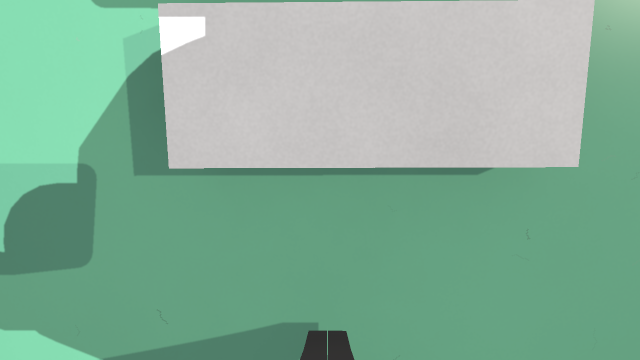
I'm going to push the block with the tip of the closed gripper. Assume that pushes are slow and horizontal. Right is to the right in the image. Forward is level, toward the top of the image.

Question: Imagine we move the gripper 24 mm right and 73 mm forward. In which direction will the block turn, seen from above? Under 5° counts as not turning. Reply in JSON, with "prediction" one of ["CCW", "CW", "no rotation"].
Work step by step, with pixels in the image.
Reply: The push goes from (327, 341) to (446, 15).
In the image, it goes mostly up.
The center of mass is at (369, 85).
The push's line passes right of the center of mass.
Pushing up, right of the center of mass, turns it counterclockwise.
Answer: {"prediction": "CCW"}

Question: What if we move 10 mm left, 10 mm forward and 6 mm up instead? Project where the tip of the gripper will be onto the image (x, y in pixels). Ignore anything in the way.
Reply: (280, 315)
